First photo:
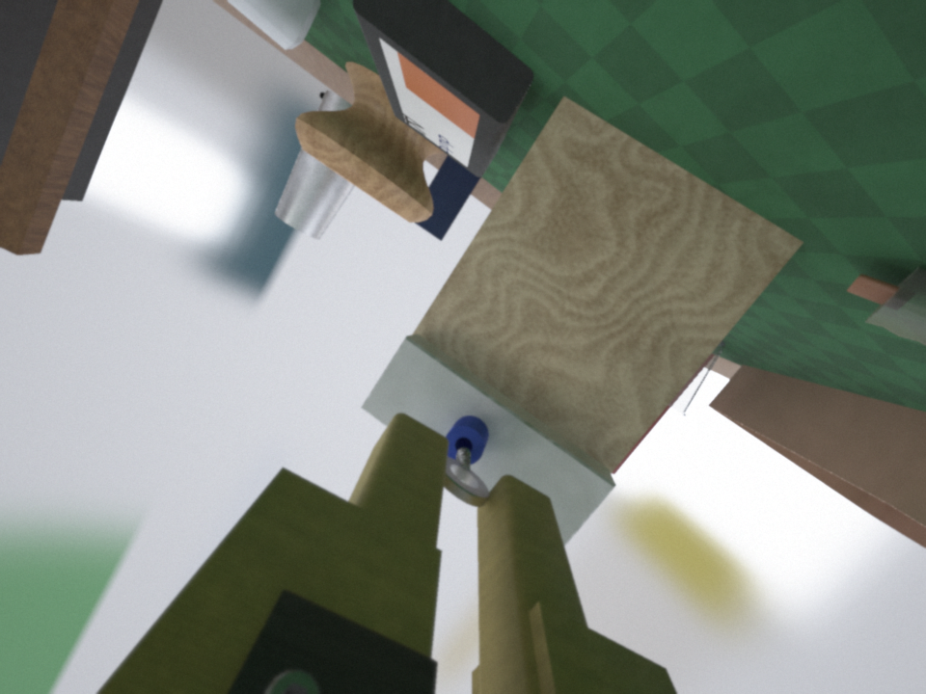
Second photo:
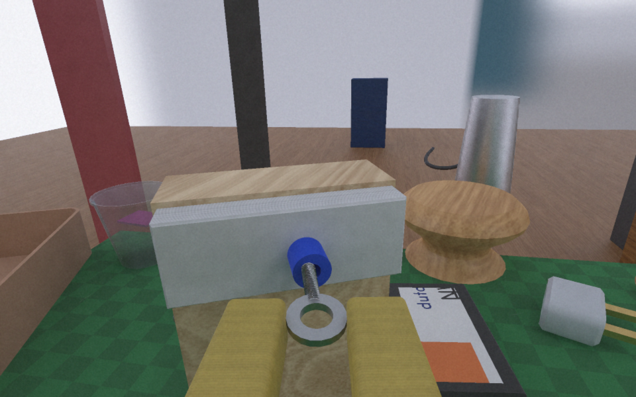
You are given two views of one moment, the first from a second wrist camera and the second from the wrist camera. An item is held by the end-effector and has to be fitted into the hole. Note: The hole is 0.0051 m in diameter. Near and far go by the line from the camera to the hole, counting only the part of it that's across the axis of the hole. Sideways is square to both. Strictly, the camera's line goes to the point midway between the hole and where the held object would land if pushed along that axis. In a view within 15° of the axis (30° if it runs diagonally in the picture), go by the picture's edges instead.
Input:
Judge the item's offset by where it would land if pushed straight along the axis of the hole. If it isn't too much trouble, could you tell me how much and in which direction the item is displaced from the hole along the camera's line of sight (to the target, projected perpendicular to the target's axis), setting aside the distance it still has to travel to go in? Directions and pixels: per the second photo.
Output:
2 mm toward the camera
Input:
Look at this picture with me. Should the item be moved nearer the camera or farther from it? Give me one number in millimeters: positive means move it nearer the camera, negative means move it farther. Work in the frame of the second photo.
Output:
-2 mm
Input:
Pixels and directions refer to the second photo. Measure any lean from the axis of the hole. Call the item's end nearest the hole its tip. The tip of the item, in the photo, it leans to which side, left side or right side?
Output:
right
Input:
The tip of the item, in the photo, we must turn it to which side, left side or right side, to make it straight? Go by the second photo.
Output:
left
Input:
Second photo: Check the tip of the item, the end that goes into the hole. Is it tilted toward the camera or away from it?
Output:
Toward the camera
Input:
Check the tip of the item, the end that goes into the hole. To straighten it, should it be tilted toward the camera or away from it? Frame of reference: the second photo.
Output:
Away from it
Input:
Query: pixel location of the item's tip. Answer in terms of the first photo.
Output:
(463, 454)
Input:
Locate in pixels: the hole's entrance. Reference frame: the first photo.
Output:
(463, 445)
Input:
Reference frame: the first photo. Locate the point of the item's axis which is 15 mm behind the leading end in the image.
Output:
(462, 474)
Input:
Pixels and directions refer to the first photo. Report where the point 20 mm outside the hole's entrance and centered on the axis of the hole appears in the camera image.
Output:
(447, 476)
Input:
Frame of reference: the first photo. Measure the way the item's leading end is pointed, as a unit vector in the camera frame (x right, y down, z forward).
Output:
[0.02, -0.04, 1.00]
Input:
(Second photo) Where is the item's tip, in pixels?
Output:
(308, 267)
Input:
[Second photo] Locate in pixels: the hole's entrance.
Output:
(312, 271)
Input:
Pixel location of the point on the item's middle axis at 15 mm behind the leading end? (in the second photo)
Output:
(314, 306)
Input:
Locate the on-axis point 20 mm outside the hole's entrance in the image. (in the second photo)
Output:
(330, 316)
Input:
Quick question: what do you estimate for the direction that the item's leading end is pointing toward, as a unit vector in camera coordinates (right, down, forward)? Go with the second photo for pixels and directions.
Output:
[-0.13, -0.49, 0.86]
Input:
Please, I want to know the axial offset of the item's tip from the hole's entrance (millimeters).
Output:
0
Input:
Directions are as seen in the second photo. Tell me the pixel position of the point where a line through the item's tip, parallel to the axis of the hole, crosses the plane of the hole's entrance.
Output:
(307, 266)
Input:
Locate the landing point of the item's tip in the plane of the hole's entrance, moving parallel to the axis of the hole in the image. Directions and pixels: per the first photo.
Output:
(464, 453)
